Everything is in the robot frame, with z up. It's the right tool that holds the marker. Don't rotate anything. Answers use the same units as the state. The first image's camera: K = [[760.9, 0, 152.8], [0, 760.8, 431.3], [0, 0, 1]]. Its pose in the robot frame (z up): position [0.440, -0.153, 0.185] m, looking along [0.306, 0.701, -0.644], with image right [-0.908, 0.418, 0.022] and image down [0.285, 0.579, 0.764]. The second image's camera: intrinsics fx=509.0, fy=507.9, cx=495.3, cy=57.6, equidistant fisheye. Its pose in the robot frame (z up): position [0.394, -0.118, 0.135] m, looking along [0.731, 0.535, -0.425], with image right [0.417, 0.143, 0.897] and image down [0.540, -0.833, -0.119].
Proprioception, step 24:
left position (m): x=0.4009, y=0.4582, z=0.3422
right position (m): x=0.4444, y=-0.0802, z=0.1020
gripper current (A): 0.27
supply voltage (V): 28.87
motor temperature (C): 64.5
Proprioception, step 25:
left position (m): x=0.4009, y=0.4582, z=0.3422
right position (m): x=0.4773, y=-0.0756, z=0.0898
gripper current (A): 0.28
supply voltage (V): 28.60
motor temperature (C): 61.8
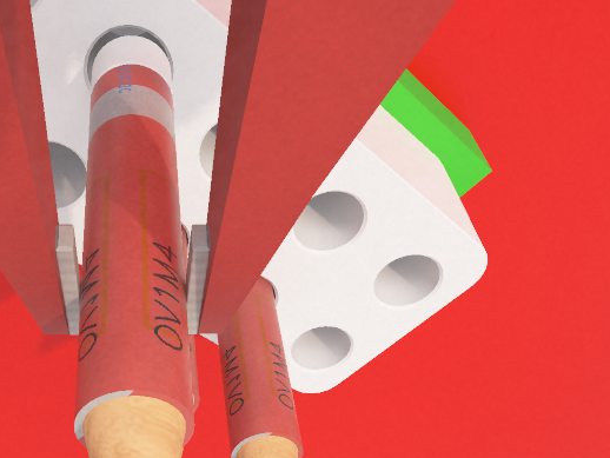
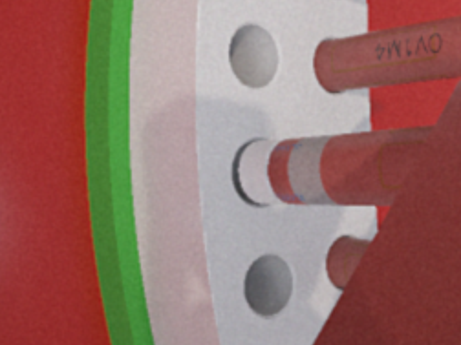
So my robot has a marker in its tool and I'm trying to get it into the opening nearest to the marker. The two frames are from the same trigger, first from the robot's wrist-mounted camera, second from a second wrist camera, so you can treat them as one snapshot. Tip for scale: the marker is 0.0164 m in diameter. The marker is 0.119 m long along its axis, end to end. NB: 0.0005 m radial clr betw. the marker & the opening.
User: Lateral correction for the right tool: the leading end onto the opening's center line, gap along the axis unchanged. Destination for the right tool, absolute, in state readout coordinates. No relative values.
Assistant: x=0.4781, y=-0.0754, z=0.0898
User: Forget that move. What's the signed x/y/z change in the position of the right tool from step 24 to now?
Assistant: x=0.0329, y=0.0046, z=-0.0122
